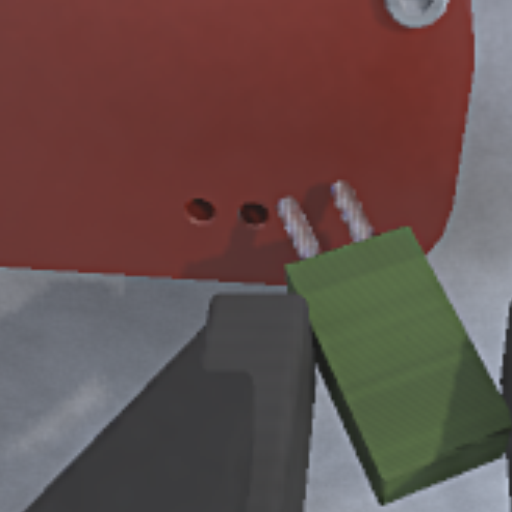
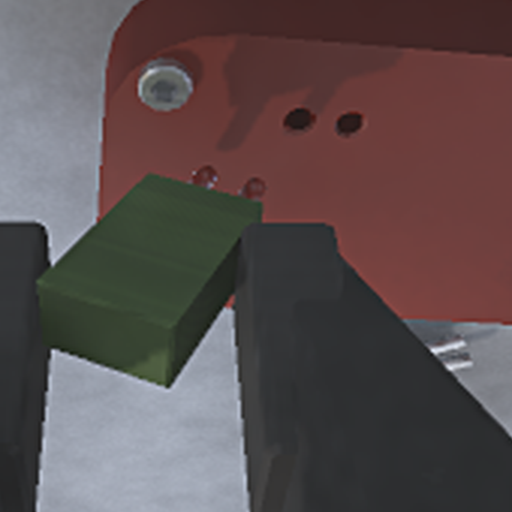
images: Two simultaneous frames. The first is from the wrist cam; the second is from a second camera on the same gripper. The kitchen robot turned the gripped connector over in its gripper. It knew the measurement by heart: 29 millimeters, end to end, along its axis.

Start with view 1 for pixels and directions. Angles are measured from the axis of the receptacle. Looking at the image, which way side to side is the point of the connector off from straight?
Left
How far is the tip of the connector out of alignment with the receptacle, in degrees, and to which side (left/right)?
27 degrees, left
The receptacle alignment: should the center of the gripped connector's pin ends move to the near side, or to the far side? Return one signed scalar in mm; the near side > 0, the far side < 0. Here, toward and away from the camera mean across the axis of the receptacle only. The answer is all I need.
-6.7
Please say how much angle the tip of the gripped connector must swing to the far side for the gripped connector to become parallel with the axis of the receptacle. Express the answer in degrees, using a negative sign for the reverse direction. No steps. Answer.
+9
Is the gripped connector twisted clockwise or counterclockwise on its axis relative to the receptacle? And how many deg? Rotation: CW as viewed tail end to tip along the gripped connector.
Counterclockwise, 5°
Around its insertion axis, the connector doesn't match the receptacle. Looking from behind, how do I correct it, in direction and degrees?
Clockwise by 5°
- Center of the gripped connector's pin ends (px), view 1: (313,196)
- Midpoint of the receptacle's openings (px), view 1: (227,214)
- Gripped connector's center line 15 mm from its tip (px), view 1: (379,329)
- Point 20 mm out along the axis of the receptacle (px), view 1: (192,366)
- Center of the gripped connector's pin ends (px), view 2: (232,180)
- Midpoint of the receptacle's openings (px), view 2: (325,123)
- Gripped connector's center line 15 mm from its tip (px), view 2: (173,251)
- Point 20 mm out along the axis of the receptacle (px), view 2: (356,276)
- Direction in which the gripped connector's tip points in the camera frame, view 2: [0.41, -0.51, 0.76]
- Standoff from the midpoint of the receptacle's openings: 3.3 mm
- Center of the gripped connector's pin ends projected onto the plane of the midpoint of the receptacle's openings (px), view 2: (230,158)
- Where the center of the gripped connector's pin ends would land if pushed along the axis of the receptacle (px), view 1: (316,174)
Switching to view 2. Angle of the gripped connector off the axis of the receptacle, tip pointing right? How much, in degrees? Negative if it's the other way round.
+20
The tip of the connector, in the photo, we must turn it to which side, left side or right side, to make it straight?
left
